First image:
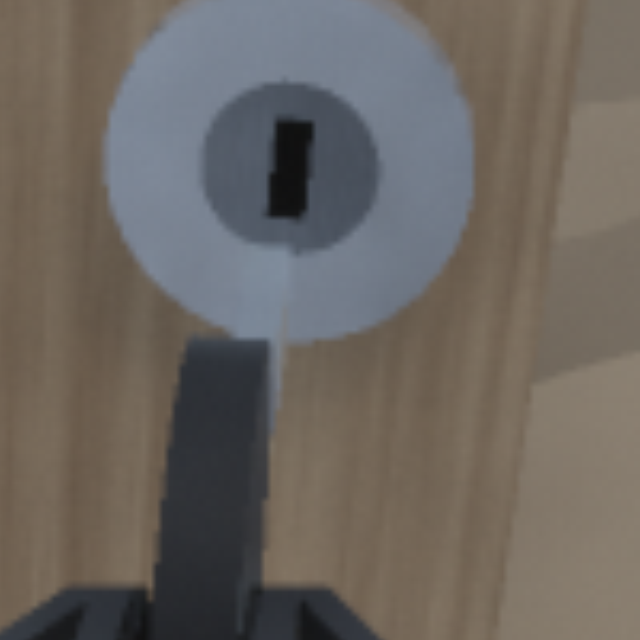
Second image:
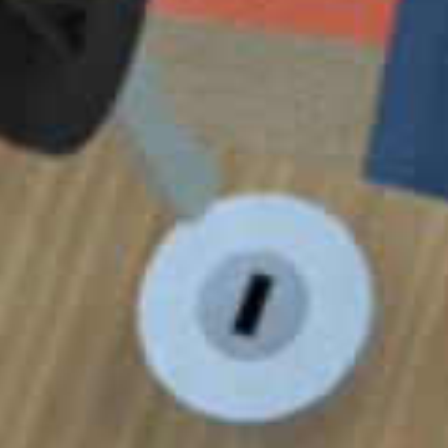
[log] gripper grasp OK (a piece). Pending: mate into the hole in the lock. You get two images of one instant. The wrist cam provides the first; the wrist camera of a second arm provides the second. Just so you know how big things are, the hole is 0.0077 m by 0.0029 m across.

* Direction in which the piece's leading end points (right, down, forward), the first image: [-0.03, -0.45, 0.89]
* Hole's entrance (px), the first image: (290, 169)
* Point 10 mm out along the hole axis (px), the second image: (234, 276)
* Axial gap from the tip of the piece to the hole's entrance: 29.3 mm
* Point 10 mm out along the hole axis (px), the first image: (282, 211)
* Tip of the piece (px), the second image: (199, 199)
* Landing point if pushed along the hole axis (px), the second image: (258, 292)
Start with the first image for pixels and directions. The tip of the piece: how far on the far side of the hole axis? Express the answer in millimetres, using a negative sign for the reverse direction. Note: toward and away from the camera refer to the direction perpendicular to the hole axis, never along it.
-1.6
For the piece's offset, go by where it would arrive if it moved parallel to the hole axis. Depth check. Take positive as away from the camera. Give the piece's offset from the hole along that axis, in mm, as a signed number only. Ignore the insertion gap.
-1.6
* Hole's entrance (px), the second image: (252, 305)
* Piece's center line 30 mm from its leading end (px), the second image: (120, 74)
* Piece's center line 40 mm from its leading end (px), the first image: (220, 563)
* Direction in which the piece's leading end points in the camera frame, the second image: [0.20, 0.26, 0.94]
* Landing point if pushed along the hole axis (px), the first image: (293, 148)
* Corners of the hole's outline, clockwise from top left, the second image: (252, 271), (275, 277), (253, 339), (230, 332)
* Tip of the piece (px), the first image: (269, 283)
